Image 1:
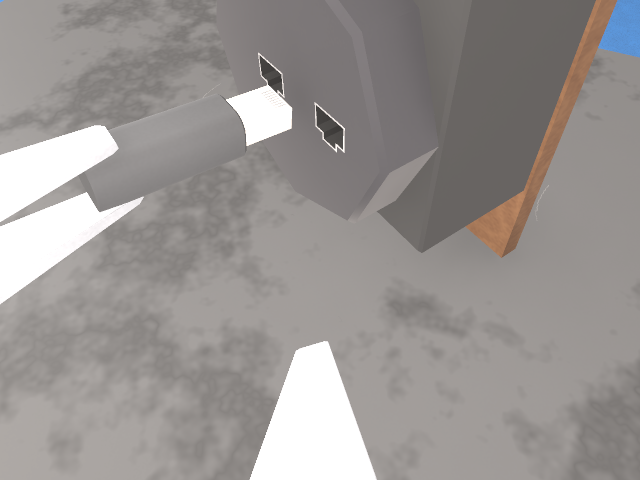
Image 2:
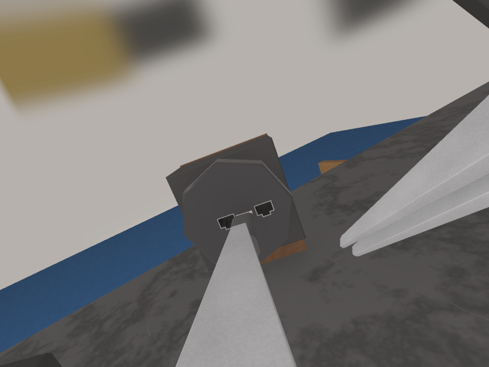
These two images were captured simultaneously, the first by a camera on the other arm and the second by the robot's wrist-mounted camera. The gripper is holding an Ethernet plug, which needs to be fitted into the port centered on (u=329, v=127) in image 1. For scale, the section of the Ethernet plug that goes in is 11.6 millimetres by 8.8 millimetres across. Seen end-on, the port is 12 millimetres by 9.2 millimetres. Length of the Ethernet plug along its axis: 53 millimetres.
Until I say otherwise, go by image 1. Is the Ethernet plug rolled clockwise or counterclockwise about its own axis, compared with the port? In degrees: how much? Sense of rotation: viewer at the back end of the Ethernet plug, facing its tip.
3° clockwise
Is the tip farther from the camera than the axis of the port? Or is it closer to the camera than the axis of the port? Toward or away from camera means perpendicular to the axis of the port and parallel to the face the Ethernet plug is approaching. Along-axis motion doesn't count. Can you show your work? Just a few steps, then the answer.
Image 1: tip at (280, 106), port at (329, 127)
Image 2: tip at (245, 217), port at (264, 208)
Let g be the gap along the axis, d the offset away from image 1's camera, and s the offset downward in image 1
s ≈ -10.1 mm
In image 1 it looks 9.6 mm out along the axis: 0.9 g + 0.44 d + 0.02 s = 9.6
In image 2 it looks -14.3 mm across the axis (right is positive): -0.64 d + 0.77 s = -14.3
Solving: g = 5.9 mm, d = 10.2 mm
=> Farther
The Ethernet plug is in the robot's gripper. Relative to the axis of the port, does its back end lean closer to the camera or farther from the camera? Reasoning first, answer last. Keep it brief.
If it were straight, the Ethernet plug would be seen about 67° from end-on
It's seen about 64° from end-on
Its back end leans 67 - 64 = 3° closer to the camera, so its tip points farther from the camera
=> Closer
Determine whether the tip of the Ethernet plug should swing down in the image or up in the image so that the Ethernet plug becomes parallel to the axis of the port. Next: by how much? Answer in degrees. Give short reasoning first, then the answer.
Tip at (280, 106)
50 mm back along its center line: (98, 173)
If it were straight, that would be at (102, 185)
The difference has a component of 11.5 px up in the image
At about 4.42 px/mm, that's 11.5 / 4.42 = 2.6 mm
Its back end leans asin(2.6 / 50) = 3° that way, so its tip points down in the image
=> 3° up
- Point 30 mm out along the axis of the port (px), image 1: (227, 175)
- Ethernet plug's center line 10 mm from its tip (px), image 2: (245, 221)
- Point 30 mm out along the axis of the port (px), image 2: (267, 224)
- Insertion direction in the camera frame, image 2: [0.00, -0.24, 0.97]
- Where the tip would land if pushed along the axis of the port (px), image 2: (245, 214)
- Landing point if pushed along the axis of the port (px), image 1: (298, 98)
